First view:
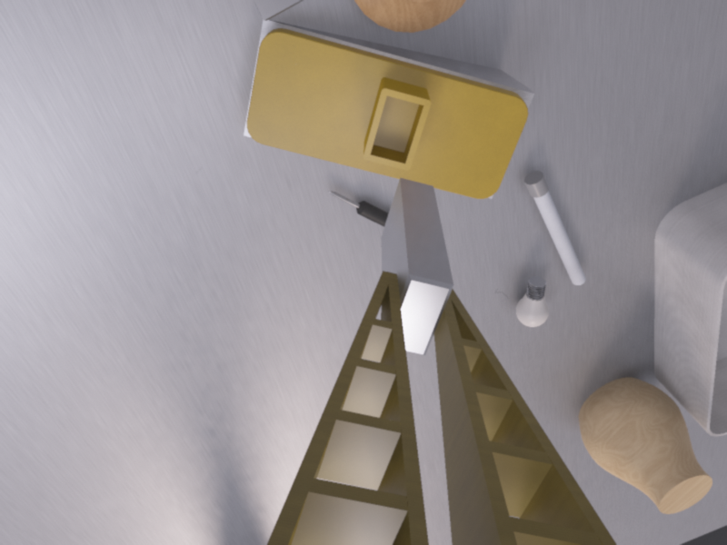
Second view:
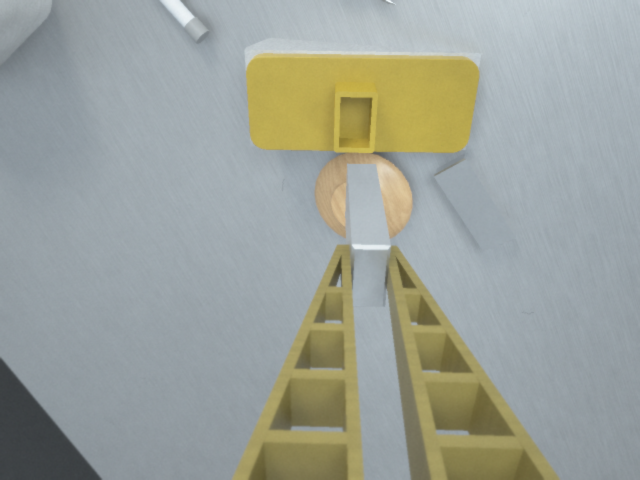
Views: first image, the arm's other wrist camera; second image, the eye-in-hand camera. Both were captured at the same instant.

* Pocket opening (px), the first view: [396, 130]
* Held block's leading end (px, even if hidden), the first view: [406, 211]
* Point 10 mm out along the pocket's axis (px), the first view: [397, 138]
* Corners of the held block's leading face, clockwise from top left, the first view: [401, 179], [429, 186], [411, 240], [384, 234]
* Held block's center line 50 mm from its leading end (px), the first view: [414, 292]
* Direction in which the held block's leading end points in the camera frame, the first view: [0.02, -0.51, 0.86]
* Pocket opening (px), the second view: [355, 123]
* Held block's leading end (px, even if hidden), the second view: [360, 189]
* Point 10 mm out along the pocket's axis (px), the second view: [355, 129]
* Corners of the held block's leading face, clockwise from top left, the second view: [349, 165], [373, 165], [370, 212], [347, 211]
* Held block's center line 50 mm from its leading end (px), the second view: [366, 256]
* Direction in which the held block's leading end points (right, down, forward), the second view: [0.02, -0.51, 0.86]
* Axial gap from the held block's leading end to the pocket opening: 83.3 mm
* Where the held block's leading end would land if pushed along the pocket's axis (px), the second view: [353, 123]
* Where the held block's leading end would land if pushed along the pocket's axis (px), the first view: [398, 131]

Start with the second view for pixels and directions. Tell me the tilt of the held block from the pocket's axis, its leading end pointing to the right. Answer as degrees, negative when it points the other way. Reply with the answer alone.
0
